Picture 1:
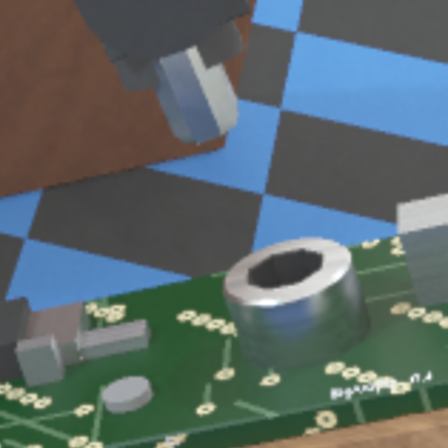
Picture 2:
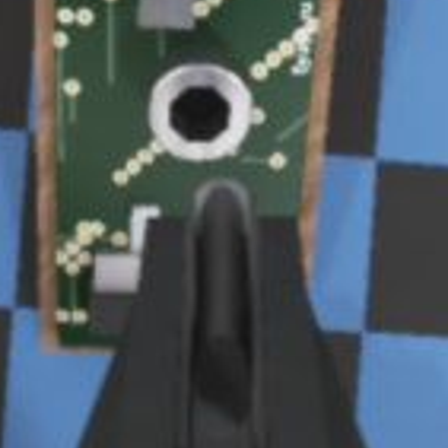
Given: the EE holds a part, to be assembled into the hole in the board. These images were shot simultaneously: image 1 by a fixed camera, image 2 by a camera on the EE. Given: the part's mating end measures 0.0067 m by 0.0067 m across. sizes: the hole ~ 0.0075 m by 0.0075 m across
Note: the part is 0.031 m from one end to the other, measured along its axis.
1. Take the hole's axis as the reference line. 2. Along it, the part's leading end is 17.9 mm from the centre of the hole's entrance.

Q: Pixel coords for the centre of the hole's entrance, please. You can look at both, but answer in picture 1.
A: [285, 268]

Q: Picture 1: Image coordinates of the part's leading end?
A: [210, 129]

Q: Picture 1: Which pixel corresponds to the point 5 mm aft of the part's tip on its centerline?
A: [191, 85]

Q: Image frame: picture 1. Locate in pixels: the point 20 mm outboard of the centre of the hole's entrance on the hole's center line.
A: [229, 96]

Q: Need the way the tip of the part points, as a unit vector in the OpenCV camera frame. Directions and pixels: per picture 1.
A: [0.42, 0.88, 0.22]

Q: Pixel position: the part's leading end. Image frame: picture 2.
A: [221, 199]

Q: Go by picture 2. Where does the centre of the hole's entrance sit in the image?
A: [200, 115]

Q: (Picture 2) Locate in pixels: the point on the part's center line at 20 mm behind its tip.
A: [221, 310]

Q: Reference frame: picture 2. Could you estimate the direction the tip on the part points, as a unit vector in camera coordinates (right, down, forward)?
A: [0.00, -0.53, 0.85]

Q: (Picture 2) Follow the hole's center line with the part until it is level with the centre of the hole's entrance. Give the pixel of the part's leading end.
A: [217, 133]

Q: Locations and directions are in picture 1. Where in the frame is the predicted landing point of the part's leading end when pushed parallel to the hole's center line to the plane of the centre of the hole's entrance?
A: [260, 284]

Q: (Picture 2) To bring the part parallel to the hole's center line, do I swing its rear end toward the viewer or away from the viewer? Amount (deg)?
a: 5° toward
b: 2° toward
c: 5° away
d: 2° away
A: a

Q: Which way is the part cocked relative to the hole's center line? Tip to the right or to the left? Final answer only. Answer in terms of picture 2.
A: Right

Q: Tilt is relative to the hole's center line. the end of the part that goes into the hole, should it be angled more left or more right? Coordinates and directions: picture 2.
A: left

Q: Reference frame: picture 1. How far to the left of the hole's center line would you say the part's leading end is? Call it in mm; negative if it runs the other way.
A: 3

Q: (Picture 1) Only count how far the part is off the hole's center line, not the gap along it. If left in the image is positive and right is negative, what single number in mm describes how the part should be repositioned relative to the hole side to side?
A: -3 mm
